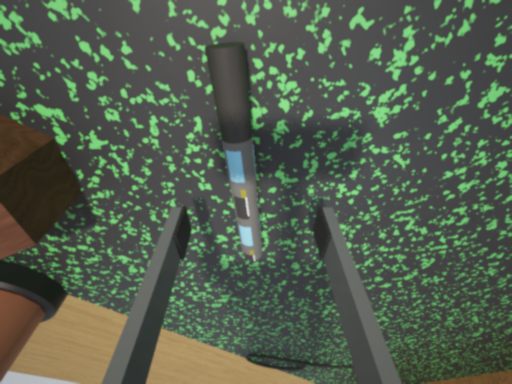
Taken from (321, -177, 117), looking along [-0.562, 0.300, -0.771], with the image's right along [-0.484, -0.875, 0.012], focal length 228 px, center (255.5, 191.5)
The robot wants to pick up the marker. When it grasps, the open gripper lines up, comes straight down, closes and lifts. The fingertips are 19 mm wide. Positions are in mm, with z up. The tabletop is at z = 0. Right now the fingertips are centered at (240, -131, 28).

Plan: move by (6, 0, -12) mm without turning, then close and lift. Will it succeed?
No

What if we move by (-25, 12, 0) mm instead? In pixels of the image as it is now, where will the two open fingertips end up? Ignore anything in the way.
(200, 248) and (311, 248)

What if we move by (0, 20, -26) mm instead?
(174, 200) and (279, 200)

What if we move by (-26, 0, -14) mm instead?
(218, 226) and (323, 226)
